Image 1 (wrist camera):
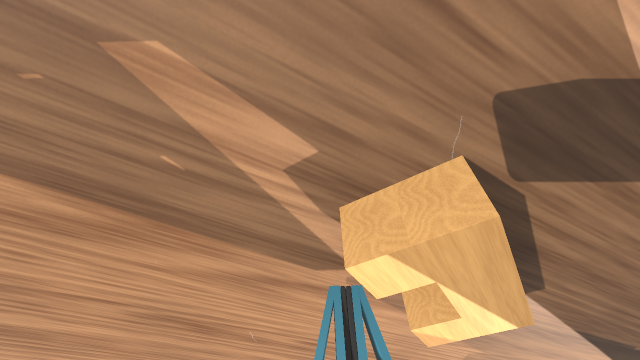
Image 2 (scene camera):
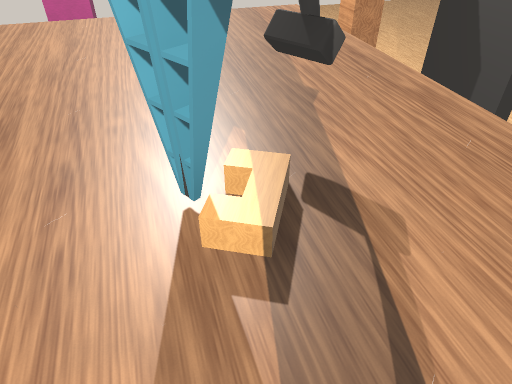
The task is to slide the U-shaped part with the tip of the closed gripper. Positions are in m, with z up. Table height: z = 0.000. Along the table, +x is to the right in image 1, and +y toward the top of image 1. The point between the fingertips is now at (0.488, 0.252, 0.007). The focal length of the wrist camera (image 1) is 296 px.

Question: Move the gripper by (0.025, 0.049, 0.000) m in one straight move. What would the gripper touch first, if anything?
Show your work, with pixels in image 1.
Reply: Path of the gripper's tip: (345, 288) to (439, 205)
Height above the table: 0.007 m to 0.007 m
After 0.022 m, a finger hits the U-shaped part at (377, 298).
Answer: The U-shaped part

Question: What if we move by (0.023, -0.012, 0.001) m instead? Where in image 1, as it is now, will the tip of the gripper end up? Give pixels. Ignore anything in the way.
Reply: (397, 304)
